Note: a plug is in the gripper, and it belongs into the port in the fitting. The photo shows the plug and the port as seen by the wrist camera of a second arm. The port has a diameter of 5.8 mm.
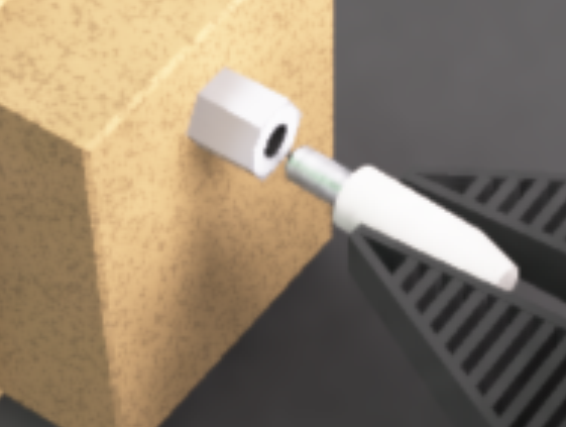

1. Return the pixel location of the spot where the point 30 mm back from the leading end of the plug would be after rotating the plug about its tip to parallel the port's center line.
(471, 255)
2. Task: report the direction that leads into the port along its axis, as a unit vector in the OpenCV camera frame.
[-0.81, -0.48, 0.34]
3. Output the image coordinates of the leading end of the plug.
(293, 160)
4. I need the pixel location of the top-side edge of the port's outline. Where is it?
(285, 122)
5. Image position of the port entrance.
(275, 140)
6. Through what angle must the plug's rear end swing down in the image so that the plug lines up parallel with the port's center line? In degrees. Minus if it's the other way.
-3
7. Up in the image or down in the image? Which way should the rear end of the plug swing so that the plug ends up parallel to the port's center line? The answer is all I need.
Up
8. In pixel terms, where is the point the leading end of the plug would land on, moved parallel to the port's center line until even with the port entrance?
(276, 151)
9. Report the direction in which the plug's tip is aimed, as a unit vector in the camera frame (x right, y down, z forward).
[-0.76, -0.52, 0.38]
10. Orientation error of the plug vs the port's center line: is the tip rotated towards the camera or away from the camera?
Away
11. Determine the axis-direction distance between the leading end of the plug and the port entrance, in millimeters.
3 mm
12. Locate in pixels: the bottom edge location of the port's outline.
(265, 159)
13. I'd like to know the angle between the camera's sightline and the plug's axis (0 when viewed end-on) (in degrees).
63 degrees
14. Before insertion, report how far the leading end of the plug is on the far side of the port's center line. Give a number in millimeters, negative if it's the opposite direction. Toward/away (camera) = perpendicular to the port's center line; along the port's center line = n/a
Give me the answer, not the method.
+2
